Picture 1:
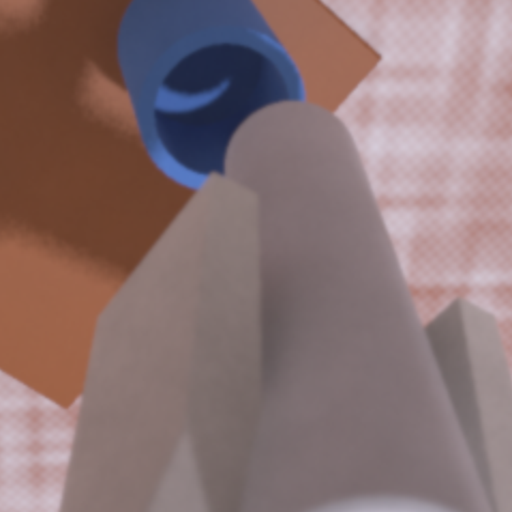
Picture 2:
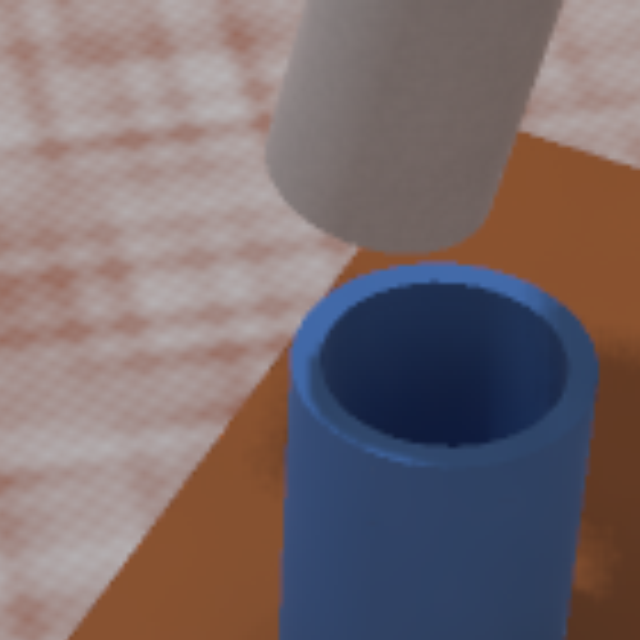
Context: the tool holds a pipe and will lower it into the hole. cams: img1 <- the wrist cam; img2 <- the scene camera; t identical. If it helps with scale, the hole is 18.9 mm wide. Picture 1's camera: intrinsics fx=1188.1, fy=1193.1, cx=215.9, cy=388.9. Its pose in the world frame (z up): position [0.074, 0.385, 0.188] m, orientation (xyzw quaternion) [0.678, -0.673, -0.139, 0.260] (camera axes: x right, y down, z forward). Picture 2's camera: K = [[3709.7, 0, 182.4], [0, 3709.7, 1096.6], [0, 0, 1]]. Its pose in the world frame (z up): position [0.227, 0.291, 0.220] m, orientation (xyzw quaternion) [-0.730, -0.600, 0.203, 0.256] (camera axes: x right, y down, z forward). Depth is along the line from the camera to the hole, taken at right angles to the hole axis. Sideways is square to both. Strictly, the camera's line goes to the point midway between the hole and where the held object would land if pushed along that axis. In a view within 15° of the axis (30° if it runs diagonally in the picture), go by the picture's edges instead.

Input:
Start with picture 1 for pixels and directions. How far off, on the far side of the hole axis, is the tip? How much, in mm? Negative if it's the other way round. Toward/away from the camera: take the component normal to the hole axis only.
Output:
3.6

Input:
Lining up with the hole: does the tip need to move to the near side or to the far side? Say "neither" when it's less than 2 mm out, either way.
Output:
near side

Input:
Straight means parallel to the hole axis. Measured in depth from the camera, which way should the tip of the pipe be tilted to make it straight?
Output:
Toward the camera

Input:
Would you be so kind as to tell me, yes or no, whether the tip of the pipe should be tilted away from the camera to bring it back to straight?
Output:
No

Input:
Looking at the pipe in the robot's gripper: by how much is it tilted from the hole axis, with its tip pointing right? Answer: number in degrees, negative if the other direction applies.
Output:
6

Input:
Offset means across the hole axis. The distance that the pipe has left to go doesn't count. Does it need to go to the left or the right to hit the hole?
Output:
left

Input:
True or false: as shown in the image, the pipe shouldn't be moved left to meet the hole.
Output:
False
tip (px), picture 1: [291, 168]
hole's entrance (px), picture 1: [222, 111]
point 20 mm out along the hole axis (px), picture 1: [249, 168]
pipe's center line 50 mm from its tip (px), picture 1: [321, 332]
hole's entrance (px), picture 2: [444, 362]
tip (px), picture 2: [379, 170]
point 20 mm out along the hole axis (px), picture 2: [462, 147]
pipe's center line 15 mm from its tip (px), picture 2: [431, 5]
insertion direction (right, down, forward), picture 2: [-0.01, 0.62, 0.79]
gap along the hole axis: 18.1 mm
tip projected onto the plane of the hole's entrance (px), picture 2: [367, 365]
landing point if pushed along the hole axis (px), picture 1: [263, 117]
